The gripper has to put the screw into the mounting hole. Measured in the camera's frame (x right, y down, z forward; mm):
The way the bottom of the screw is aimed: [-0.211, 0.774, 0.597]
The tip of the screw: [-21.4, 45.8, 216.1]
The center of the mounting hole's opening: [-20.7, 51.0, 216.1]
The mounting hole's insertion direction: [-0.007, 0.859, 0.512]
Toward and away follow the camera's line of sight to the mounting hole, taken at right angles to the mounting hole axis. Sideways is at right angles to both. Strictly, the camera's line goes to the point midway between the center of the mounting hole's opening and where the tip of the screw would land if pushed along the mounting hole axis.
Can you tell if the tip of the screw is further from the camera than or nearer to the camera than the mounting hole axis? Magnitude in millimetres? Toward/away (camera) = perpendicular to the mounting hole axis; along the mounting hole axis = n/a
3 mm further
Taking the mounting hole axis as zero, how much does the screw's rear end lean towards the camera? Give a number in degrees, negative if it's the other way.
8
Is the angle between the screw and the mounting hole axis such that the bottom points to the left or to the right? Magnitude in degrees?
11 deg left
